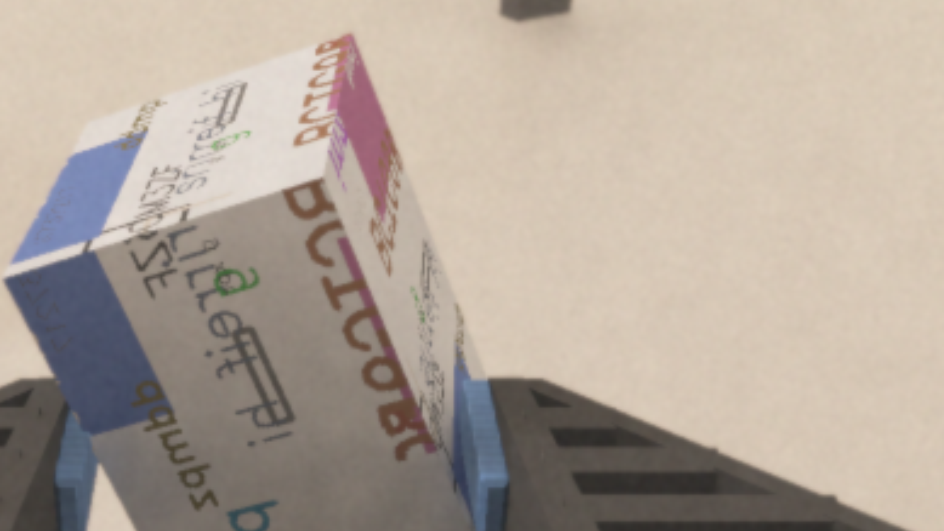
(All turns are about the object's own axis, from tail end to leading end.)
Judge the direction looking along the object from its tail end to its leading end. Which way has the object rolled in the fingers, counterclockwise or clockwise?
counterclockwise

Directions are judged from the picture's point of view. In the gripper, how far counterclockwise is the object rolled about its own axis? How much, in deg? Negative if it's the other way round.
22

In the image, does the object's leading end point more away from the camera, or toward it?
away

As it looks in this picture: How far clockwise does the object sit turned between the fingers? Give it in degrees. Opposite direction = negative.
-22
